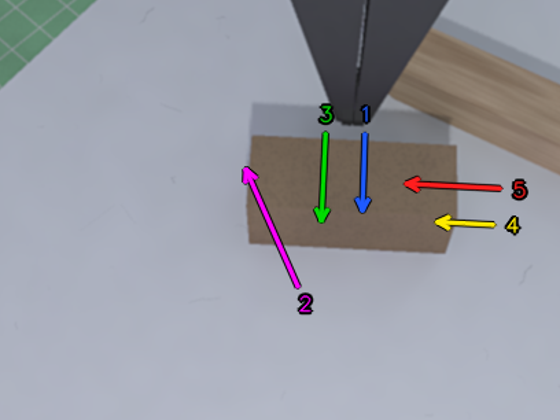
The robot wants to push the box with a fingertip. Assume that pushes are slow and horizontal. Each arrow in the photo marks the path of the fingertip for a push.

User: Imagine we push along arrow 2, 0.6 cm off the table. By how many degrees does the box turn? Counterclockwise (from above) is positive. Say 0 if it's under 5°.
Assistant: -38

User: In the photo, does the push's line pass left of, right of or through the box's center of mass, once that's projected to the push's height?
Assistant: Left of it

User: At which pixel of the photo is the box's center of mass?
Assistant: [350, 195]

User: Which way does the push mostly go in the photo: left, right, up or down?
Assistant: up

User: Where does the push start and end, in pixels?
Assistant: From [297, 286] to [246, 169]
